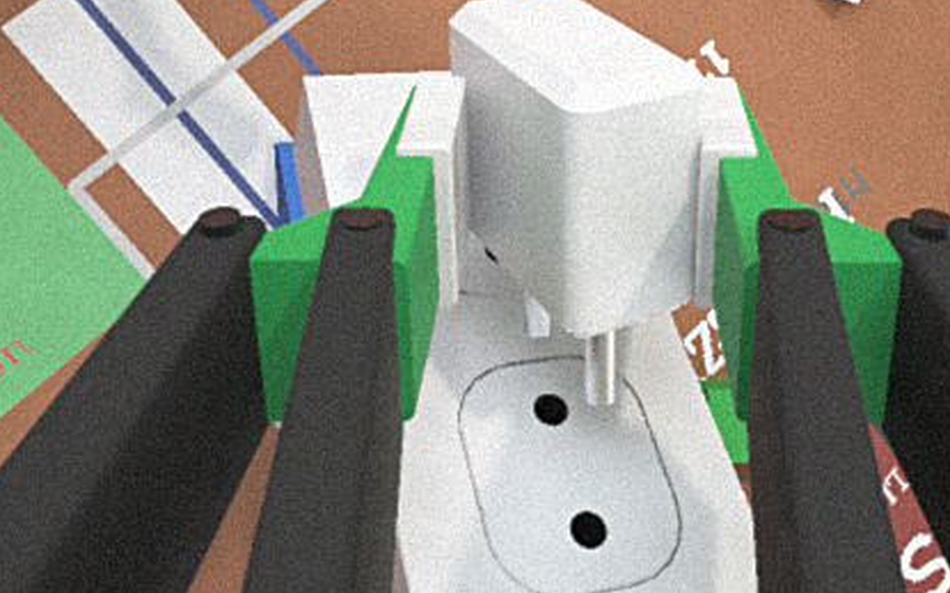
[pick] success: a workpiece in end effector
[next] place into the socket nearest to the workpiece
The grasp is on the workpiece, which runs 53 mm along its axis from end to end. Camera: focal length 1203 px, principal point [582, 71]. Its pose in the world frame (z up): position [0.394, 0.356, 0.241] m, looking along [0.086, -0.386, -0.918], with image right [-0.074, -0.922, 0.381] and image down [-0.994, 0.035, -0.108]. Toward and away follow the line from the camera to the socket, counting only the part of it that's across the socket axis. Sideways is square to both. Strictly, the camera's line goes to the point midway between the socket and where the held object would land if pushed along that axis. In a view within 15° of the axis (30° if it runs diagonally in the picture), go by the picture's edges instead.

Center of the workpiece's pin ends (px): [568, 364]
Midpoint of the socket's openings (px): [569, 467]
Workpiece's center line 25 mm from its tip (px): [568, 216]
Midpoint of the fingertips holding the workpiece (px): [576, 151]
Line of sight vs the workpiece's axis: 54°
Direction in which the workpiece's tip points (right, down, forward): [-0.01, 0.93, 0.38]
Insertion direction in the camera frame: [-0.25, 0.70, 0.67]
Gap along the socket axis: 7 mm
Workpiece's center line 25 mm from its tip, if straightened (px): [613, 264]
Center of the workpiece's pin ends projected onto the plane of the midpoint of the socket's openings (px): [556, 390]

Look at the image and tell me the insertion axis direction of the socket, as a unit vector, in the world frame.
[-0.62, 0.00, -0.78]

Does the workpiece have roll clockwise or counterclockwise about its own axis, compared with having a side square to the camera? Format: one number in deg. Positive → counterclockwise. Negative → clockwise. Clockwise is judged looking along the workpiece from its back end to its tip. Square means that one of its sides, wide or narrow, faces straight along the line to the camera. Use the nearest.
+28

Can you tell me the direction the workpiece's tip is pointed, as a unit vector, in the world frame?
[-0.89, -0.11, -0.45]

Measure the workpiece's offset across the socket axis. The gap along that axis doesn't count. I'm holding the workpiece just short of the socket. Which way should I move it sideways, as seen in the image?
Right.

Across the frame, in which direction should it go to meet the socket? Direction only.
right

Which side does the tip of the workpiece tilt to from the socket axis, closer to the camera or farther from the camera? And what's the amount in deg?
16° closer

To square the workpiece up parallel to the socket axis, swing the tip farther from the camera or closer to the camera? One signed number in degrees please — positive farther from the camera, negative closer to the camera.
+16

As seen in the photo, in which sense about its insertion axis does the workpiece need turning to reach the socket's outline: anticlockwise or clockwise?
clockwise

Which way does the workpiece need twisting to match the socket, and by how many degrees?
Clockwise, 8°

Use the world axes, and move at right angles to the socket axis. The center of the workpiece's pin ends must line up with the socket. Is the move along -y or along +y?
+y

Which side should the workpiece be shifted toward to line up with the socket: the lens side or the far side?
the lens side

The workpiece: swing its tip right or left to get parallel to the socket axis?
Left

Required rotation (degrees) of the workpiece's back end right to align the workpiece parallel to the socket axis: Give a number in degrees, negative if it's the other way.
+20

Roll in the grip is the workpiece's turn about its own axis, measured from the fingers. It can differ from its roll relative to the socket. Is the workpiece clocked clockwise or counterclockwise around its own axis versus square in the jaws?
Counterclockwise
